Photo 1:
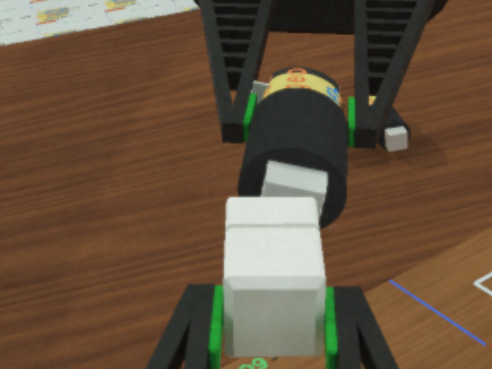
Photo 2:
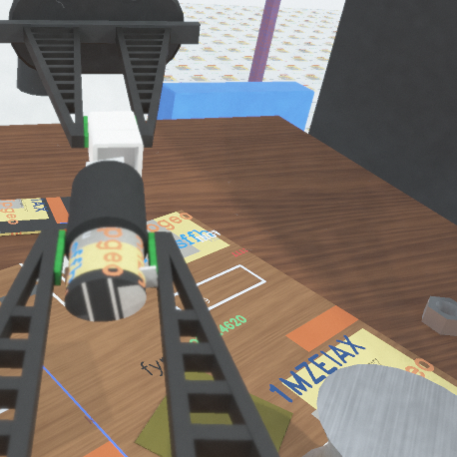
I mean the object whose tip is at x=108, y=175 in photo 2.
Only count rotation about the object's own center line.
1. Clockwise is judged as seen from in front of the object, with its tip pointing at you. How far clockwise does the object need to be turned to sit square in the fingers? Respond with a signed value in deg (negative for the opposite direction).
-10
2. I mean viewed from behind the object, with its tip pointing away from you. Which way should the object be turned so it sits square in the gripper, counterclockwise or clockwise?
clockwise
